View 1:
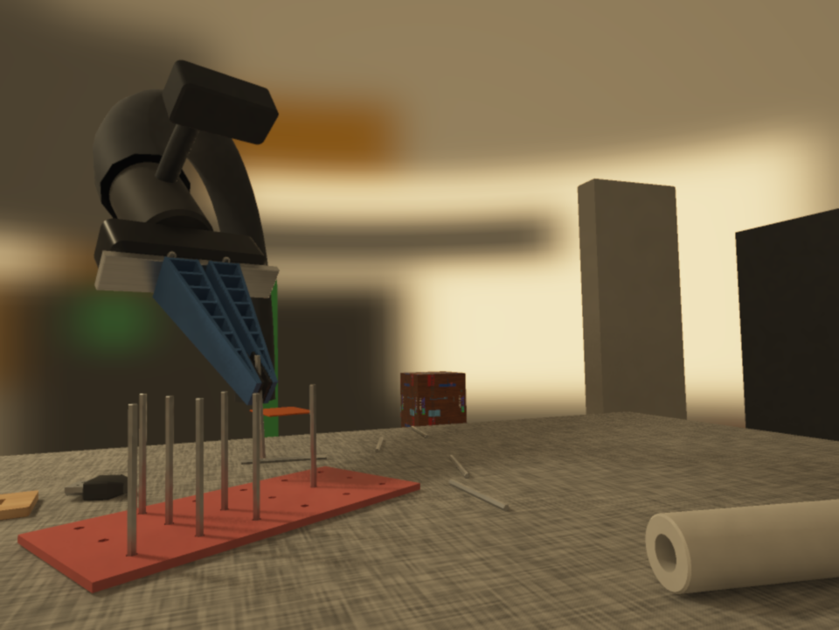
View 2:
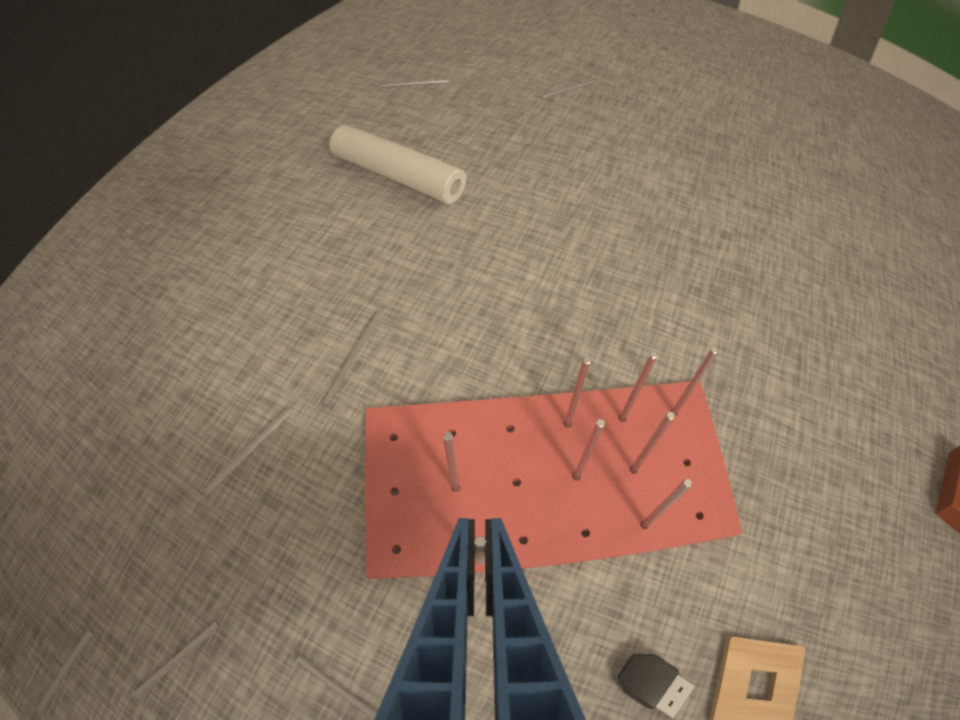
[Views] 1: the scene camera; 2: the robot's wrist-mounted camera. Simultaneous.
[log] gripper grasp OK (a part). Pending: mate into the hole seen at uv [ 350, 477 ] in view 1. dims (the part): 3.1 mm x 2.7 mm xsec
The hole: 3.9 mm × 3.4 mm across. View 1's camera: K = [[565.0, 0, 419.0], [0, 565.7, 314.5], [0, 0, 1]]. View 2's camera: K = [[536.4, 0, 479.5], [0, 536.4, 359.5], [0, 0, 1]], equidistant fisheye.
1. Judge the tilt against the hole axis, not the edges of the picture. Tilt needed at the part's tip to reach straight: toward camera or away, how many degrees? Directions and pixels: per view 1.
Away, 4.0°
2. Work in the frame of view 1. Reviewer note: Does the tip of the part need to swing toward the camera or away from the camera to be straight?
The tip needs to swing 4.0° away from the camera.
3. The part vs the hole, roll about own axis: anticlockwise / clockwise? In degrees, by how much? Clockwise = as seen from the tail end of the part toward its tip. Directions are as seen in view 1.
Hard to tell from this view: probably between 28.0° clockwise and 3.0° anticlockwise. I'd look again from closer, or from another side.
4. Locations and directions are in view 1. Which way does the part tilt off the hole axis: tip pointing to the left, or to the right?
Right
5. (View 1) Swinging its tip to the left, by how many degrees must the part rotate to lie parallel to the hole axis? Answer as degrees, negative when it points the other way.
3.1
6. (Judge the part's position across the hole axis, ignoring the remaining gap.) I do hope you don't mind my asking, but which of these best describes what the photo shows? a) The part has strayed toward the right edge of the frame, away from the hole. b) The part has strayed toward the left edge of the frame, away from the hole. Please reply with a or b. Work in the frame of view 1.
b
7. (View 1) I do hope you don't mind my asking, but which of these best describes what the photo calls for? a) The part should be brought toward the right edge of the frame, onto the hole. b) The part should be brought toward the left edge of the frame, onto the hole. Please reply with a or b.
a
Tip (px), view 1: (263, 458)
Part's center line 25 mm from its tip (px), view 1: (260, 409)
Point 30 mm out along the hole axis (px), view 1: (349, 418)
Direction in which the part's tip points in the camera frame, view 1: [0.09, 0.99, -0.12]
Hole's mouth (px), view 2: (394, 491)
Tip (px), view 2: (479, 561)
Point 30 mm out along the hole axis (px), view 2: (381, 463)
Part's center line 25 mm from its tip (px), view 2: (479, 553)
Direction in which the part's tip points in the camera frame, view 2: [0.00, 0.46, 0.89]
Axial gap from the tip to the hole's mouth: 11.2 mm
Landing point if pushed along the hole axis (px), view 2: (480, 566)
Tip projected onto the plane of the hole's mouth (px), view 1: (263, 480)
